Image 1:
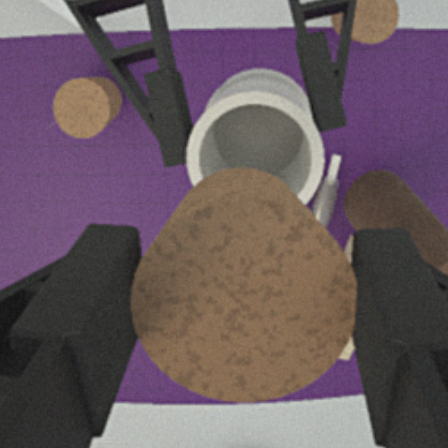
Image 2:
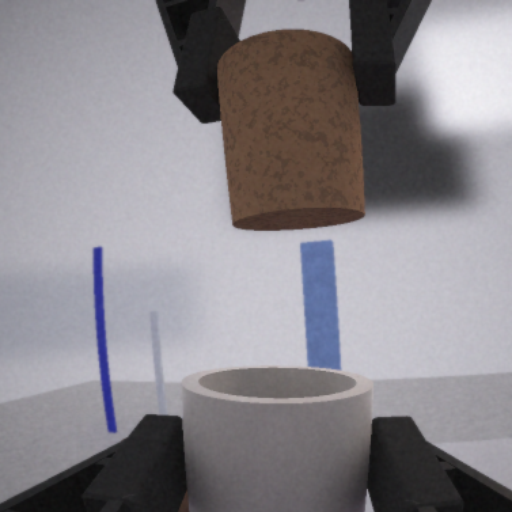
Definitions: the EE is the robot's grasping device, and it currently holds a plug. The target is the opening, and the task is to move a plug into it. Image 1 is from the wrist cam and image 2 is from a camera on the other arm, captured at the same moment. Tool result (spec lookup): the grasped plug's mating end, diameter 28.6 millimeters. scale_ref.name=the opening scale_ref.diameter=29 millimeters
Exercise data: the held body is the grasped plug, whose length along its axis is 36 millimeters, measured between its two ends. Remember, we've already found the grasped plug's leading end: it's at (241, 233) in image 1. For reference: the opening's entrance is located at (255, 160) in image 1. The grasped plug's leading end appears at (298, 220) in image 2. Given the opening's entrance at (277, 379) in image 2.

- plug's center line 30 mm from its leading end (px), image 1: (244, 293)
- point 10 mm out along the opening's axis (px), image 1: (253, 170)
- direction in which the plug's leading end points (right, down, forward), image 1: [-0.07, -0.05, 1.00]
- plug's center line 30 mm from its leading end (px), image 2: (287, 89)
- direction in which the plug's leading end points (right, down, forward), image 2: [0.08, 0.99, 0.12]
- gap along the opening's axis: 30.9 mm
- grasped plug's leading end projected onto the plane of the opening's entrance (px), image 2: (296, 373)
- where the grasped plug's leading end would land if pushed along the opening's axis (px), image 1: (247, 188)

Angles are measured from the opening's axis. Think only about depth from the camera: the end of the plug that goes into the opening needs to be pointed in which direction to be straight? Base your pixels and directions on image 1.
Toward the camera

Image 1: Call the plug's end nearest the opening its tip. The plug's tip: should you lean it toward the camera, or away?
toward

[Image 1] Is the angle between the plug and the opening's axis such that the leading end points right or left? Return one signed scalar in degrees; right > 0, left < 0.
-3

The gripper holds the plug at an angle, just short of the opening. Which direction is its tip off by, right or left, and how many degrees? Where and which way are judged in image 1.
Left, 3 degrees

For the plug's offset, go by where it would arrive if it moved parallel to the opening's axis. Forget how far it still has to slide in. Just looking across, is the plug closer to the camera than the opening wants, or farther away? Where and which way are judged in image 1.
farther away

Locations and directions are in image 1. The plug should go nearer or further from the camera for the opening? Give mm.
Nearer, 7.6 mm.

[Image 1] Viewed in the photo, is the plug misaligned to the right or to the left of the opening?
Left

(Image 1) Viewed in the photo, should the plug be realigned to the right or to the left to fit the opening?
Right

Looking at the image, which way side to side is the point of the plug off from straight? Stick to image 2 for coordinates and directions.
Right

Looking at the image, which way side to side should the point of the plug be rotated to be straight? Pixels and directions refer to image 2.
Left
